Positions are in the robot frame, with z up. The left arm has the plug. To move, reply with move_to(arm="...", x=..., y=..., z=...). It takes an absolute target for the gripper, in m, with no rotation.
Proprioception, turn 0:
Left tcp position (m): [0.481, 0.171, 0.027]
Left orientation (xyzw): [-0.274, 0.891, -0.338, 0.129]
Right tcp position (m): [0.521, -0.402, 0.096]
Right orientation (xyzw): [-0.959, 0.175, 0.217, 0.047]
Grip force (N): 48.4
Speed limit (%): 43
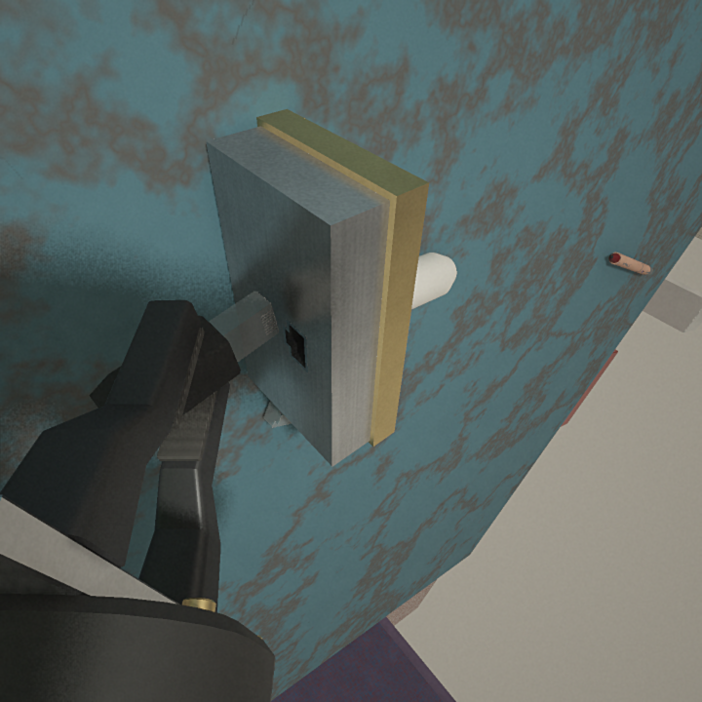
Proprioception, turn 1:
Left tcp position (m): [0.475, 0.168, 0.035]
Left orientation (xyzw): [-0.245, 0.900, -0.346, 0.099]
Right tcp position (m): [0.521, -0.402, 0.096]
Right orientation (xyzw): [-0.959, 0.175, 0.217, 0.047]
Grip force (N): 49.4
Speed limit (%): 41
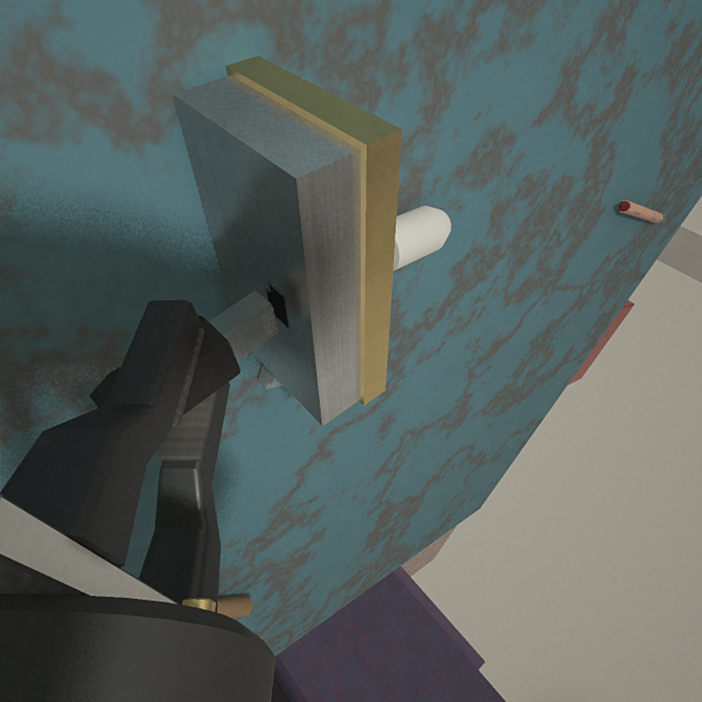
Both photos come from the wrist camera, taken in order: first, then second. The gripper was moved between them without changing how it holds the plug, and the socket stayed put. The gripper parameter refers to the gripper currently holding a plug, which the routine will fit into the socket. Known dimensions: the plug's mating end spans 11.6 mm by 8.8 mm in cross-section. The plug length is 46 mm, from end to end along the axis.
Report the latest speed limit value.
41%

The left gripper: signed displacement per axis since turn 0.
[-0.006, -0.003, 0.008]
